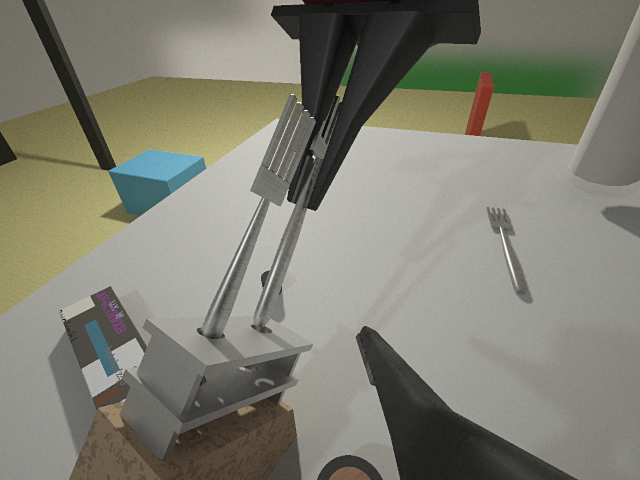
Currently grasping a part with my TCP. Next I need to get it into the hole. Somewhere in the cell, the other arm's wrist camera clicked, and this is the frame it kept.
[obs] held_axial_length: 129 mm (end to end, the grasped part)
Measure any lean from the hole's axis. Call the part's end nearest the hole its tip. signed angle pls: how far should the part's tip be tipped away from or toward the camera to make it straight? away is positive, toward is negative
+12°

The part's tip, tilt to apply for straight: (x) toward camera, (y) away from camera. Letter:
y

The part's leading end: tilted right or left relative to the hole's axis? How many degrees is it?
right, 3 degrees

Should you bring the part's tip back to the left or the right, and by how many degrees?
The left, 3°

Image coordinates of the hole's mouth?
(261, 328)

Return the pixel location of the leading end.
(258, 326)

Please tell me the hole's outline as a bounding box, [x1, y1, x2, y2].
[251, 324, 272, 333]

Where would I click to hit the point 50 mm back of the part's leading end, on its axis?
(293, 229)

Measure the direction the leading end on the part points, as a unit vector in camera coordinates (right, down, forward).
[-0.32, 0.93, -0.20]

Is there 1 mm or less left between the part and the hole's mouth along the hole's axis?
yes

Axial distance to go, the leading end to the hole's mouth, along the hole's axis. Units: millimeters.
0.7 mm

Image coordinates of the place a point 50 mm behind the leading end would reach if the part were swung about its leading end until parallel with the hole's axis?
(298, 229)

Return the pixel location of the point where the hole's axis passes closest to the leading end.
(262, 327)

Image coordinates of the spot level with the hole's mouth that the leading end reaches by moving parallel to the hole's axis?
(258, 327)
